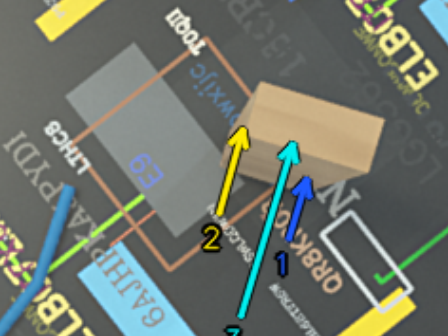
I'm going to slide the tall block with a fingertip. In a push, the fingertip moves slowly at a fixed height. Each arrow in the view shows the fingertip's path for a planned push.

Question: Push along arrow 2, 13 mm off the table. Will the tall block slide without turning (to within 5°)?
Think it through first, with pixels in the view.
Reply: The push goes from (219, 213) to (242, 130).
In the view, it goes mostly up.
The center of mass is at (286, 147). Projected to the push's height, it's at (271, 158).
The push's line passes left of the center of mass.
Pushing up, left of the center of mass, turns it clockwise.
Answer: No
